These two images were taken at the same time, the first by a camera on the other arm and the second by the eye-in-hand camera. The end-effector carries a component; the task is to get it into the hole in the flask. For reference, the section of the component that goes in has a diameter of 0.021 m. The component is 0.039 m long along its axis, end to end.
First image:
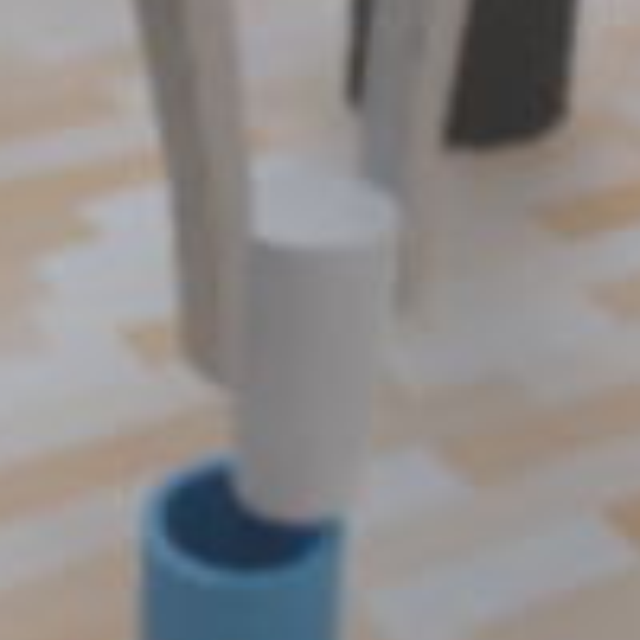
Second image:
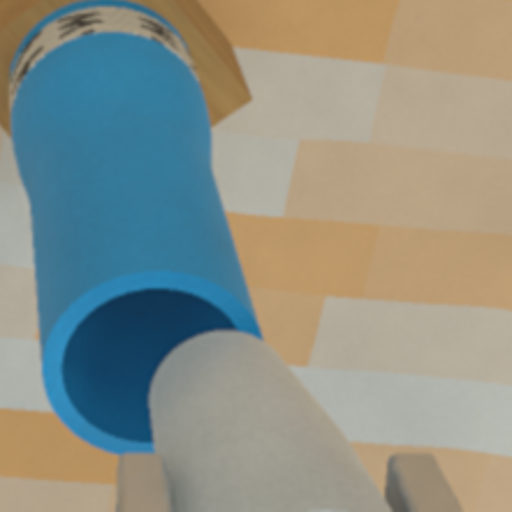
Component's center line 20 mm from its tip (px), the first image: [305, 345]
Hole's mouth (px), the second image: [154, 367]
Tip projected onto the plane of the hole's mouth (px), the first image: [298, 505]
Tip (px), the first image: [299, 487]
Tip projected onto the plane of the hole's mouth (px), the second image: [216, 379]
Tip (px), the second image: [220, 395]

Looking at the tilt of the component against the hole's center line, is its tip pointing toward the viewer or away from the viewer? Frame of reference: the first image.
Toward
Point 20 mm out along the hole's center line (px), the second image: [175, 481]
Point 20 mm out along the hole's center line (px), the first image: [249, 388]
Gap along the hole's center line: 2.9 mm
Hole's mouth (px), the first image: [243, 518]
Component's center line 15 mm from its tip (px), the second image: [251, 468]

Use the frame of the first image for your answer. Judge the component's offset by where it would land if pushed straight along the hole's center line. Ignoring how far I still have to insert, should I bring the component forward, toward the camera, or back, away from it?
I should bring it forward.

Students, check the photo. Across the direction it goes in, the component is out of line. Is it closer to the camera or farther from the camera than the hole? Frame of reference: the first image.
Farther

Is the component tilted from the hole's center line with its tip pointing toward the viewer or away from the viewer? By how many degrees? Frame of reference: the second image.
5 deg away

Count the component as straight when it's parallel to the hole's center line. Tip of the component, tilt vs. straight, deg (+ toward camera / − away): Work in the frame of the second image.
-5°
